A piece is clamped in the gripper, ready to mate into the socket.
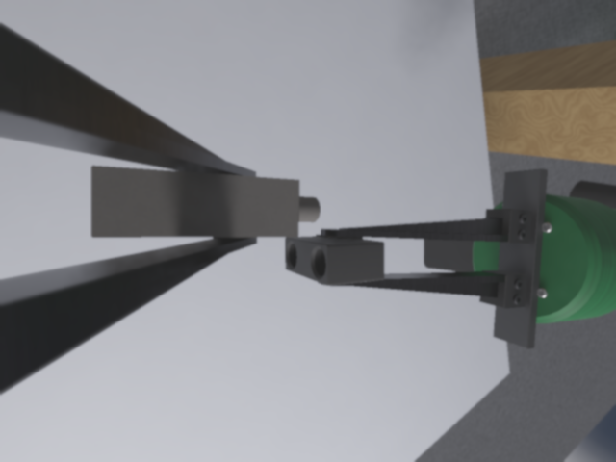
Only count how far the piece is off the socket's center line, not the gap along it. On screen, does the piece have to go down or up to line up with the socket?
Down

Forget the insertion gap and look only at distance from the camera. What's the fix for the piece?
Move it away from the camera.

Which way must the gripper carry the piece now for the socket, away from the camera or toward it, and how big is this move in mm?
Away from the camera, 3.3 mm.

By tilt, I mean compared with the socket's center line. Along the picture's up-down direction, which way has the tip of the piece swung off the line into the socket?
Downward
